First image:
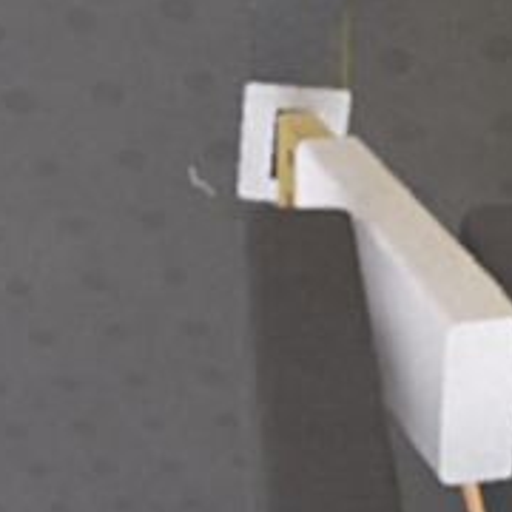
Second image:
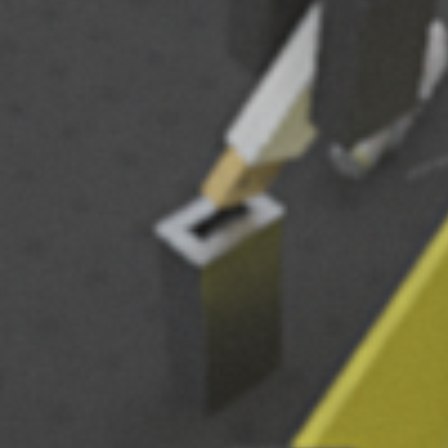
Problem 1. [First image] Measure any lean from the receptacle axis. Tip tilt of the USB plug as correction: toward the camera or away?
As correction, the tip should be tilted 25° toward the camera.

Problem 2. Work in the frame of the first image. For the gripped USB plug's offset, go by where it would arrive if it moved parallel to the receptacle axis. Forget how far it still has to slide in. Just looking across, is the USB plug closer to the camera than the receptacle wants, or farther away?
closer

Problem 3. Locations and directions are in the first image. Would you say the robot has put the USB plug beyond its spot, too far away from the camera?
No

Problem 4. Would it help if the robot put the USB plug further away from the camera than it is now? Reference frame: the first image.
Yes

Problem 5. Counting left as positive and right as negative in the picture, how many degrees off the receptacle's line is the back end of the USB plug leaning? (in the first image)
-17°

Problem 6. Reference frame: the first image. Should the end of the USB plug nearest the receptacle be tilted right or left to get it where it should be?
right
